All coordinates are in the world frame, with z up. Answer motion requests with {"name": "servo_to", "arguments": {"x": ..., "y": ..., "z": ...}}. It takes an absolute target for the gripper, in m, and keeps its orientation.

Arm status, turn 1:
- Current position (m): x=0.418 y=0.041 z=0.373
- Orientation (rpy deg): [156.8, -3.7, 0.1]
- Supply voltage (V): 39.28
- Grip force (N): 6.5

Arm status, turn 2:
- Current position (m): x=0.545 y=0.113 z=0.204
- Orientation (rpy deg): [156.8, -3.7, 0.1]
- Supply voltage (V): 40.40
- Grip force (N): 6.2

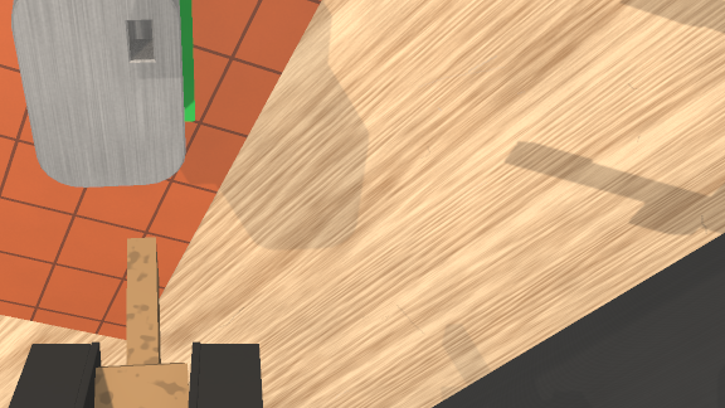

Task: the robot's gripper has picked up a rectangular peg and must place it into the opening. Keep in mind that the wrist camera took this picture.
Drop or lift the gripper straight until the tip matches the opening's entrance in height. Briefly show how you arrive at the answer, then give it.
Now at x=0.545 y=0.113 z=0.204
Move by x=0.000 y=0.000 z=-0.067
x: 0.545 + 0.000 = 0.545
y: 0.113 + 0.000 = 0.113
z: 0.204 - 0.067 = 0.137
Answer: {"name": "servo_to", "arguments": {"x": 0.545, "y": 0.113, "z": 0.137}}
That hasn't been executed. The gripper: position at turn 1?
x=0.418 y=0.041 z=0.373
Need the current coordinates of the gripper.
x=0.545 y=0.113 z=0.204
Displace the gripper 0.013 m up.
{"name": "servo_to", "arguments": {"x": 0.545, "y": 0.113, "z": 0.217}}
